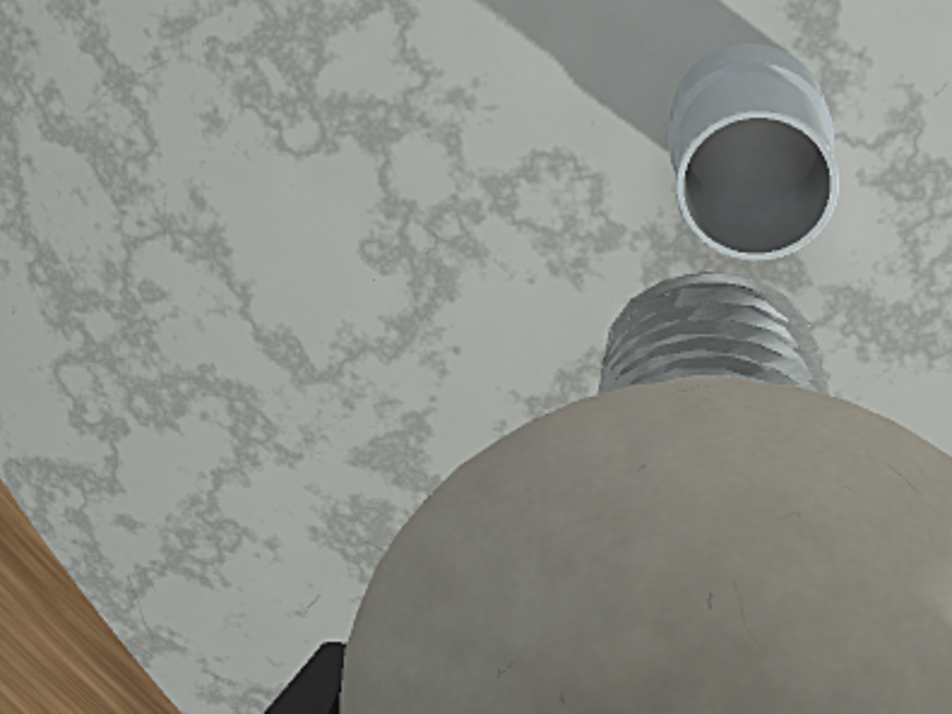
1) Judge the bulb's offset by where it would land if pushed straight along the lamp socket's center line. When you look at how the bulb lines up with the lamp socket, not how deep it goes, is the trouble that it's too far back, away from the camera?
No
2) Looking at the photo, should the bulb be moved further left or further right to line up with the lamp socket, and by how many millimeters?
Further right, 8.3 mm
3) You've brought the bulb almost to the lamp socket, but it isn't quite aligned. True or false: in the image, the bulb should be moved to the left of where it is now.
False
